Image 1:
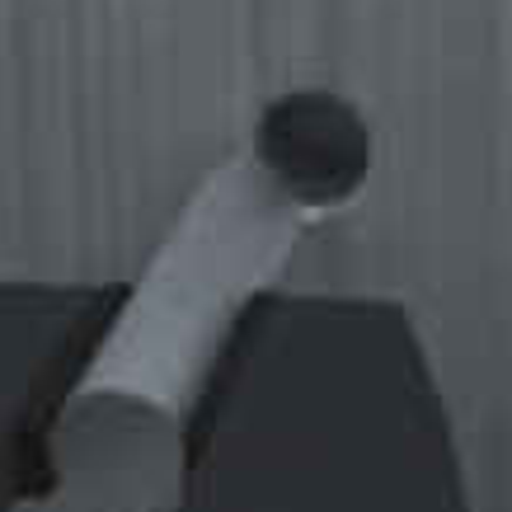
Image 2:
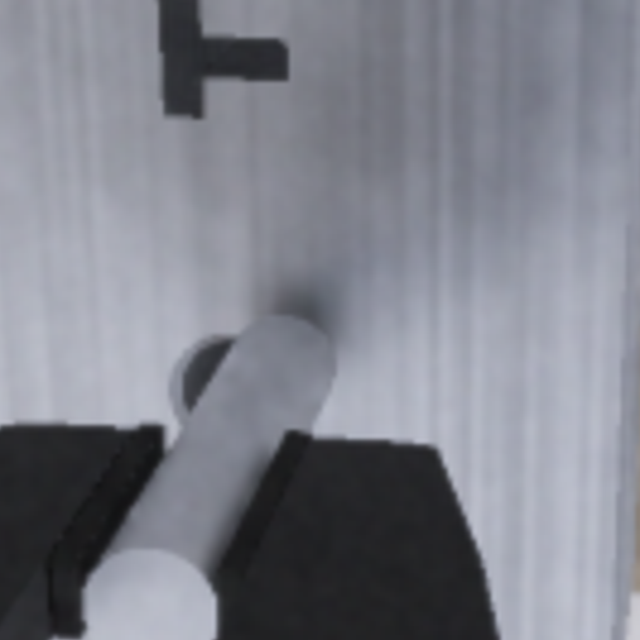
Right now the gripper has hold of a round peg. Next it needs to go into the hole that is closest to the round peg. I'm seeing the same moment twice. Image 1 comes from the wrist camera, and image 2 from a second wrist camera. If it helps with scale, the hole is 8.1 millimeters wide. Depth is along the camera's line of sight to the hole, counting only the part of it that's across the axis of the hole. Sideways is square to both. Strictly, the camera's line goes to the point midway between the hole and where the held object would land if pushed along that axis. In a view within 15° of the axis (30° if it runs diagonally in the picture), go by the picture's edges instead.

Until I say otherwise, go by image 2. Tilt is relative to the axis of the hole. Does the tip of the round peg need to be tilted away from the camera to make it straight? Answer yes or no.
no
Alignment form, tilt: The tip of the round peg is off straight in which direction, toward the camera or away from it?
The tip is off straight by 2.2° away from the camera.
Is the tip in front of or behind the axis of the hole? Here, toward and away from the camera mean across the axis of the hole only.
in front
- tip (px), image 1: [250, 209]
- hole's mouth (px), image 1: [310, 153]
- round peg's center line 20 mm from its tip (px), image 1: [194, 311]
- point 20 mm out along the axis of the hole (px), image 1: [264, 235]
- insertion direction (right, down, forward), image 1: [0.01, -0.36, 0.93]
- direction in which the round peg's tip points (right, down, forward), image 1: [0.02, -0.40, 0.92]
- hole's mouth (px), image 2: [236, 396]
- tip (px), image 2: [283, 364]
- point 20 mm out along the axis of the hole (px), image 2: [174, 512]
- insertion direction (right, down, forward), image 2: [0.03, -0.43, 0.90]
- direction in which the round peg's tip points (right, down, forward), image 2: [0.02, -0.40, 0.92]
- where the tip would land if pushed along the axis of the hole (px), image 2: [289, 352]
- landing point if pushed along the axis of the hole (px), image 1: [255, 200]
